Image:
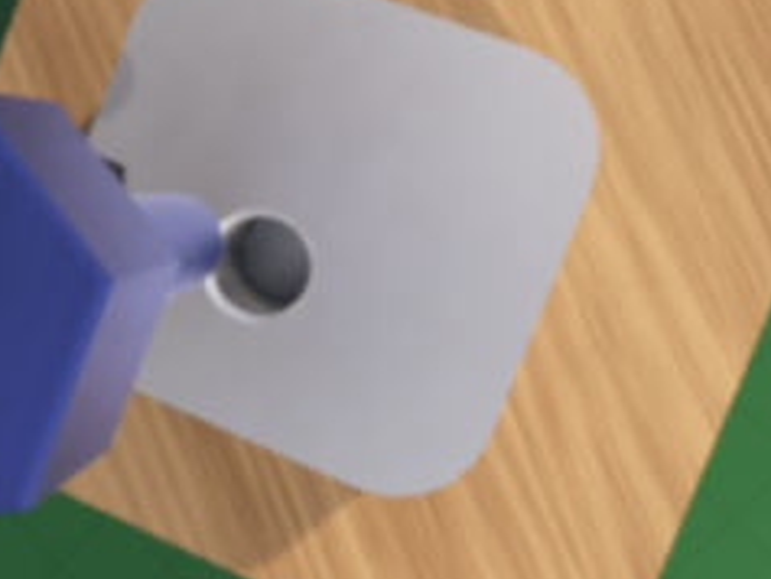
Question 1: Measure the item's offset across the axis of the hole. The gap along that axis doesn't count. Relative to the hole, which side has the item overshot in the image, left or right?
Left
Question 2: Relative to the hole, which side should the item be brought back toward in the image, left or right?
Right
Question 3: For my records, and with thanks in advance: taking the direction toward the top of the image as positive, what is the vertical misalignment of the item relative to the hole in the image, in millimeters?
+3.9 mm
